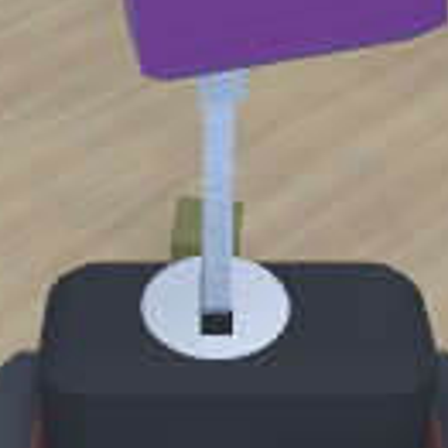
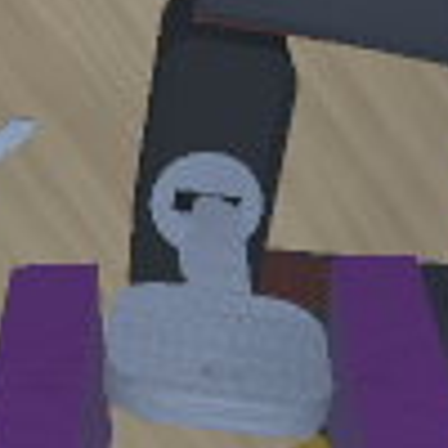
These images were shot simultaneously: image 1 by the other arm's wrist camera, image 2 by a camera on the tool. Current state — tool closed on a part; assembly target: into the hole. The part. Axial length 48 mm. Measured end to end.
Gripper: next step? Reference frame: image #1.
It's lined up and straight, so push it straight in.

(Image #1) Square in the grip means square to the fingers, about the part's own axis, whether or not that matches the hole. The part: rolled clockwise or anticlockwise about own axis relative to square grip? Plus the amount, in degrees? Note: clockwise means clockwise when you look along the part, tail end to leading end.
11° clockwise
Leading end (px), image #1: (215, 303)
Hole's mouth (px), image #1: (215, 304)
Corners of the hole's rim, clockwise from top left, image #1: (199, 274), (230, 274), (232, 336), (199, 336)
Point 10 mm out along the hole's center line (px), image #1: (216, 217)
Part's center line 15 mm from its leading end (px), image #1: (217, 170)
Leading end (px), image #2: (207, 204)
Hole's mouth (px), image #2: (206, 204)
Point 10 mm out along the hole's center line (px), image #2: (208, 238)
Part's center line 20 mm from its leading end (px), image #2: (212, 277)
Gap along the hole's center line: 0.2 mm
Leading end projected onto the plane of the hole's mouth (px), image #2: (207, 204)
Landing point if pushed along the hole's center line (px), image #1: (215, 305)
